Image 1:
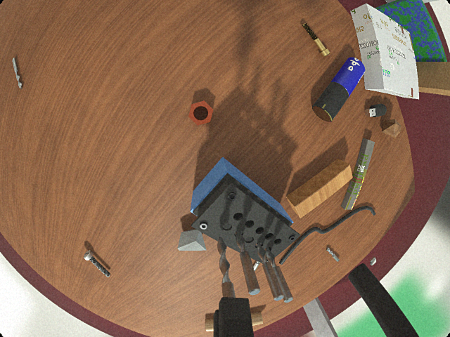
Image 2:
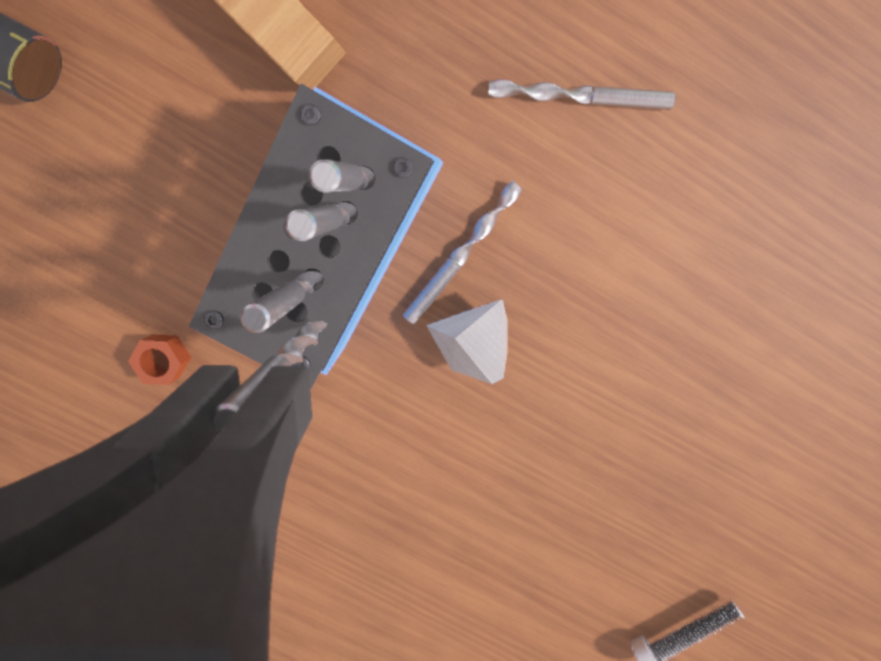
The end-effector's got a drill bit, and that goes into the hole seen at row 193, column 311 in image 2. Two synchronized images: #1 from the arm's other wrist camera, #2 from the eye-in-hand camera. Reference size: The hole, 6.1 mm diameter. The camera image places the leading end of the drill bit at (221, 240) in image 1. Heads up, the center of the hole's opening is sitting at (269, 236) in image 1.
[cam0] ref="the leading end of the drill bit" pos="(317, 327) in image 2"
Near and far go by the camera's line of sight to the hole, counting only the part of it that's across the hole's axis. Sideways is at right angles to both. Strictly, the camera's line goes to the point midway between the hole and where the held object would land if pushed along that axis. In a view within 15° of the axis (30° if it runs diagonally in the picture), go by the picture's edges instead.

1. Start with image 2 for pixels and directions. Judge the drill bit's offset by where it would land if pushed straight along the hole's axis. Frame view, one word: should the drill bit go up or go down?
up
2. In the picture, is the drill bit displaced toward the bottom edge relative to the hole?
Yes
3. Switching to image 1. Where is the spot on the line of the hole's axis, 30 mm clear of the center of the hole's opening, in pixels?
(284, 268)
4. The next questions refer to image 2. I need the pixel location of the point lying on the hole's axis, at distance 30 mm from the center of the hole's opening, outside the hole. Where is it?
(275, 196)
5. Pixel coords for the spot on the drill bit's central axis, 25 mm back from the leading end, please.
(290, 356)
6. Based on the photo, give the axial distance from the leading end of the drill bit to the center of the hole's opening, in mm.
5.2 mm
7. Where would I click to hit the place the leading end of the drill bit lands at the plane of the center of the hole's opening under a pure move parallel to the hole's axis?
(321, 322)
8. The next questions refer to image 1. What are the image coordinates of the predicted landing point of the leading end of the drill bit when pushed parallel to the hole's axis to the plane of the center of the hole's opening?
(220, 234)
